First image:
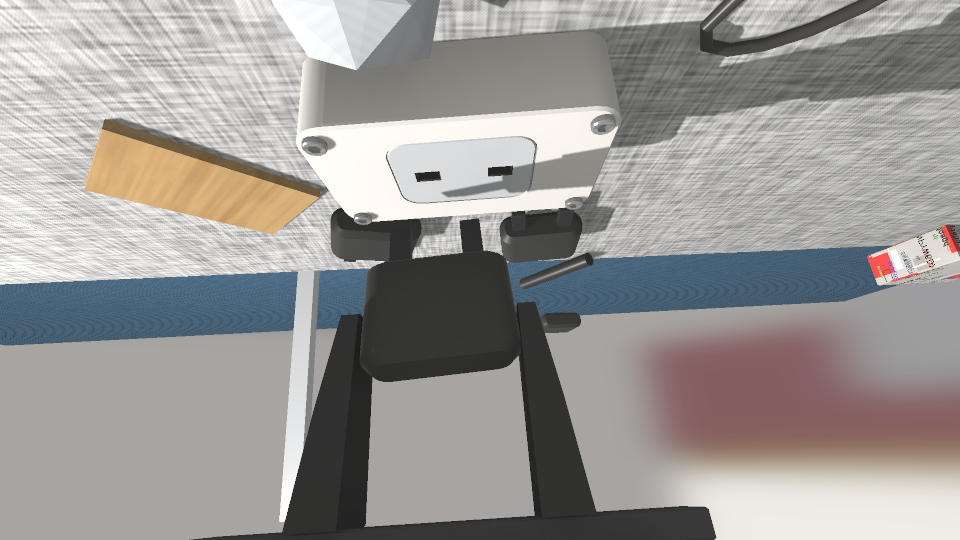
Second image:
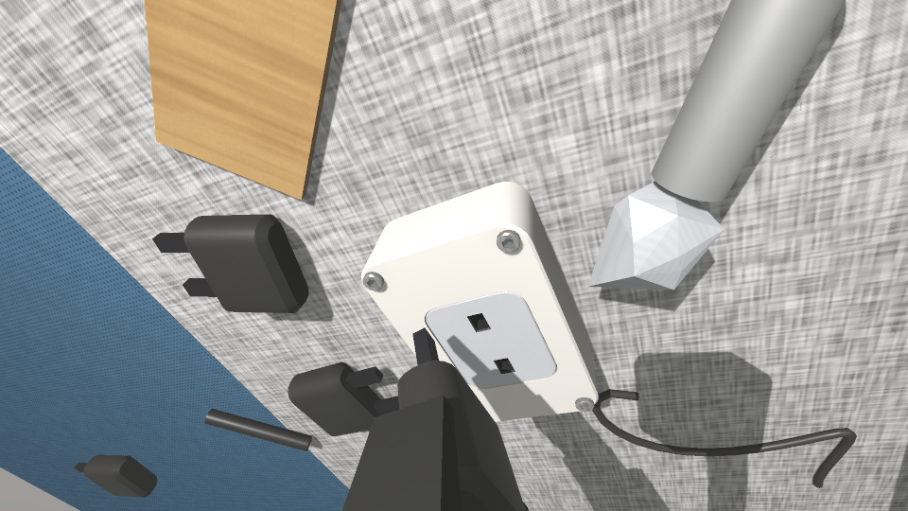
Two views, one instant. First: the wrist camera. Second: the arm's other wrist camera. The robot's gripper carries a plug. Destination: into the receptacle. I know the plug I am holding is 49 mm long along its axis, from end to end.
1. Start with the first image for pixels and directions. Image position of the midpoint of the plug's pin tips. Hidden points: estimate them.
(435, 226)
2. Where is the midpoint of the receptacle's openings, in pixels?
(464, 173)
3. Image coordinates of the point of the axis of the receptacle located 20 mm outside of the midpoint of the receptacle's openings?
(467, 234)
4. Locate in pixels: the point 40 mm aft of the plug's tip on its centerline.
(440, 334)
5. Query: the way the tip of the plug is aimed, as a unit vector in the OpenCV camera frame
[-0.10, -0.78, 0.62]
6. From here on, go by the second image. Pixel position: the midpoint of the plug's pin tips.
(440, 358)
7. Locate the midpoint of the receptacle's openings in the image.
(492, 345)
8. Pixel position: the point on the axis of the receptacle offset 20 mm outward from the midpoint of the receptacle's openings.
(487, 398)
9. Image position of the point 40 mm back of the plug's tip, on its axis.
(469, 487)
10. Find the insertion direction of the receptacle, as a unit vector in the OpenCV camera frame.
[0.14, -0.60, 0.79]
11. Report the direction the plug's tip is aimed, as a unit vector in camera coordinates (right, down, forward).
[-0.19, -0.51, 0.84]
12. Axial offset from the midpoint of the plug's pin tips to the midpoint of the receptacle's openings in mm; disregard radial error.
11.3 mm
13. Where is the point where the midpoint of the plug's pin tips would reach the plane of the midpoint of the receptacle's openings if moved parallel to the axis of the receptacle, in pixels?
(446, 331)
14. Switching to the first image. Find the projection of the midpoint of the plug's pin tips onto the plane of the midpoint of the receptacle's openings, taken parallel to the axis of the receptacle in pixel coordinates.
(434, 195)
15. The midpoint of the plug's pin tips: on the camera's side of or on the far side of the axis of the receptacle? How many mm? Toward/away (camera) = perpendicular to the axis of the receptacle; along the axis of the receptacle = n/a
Far side, 12.8 mm
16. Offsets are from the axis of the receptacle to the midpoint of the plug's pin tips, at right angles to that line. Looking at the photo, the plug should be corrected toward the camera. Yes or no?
Yes
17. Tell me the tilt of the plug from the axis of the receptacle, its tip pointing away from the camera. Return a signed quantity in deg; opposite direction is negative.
20
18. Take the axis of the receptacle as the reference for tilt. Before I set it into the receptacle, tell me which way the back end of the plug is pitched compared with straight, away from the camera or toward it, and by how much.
Toward the camera by 20°
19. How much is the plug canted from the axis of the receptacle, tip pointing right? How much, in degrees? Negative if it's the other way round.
-1
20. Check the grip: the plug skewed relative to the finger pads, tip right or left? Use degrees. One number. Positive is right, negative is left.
-3
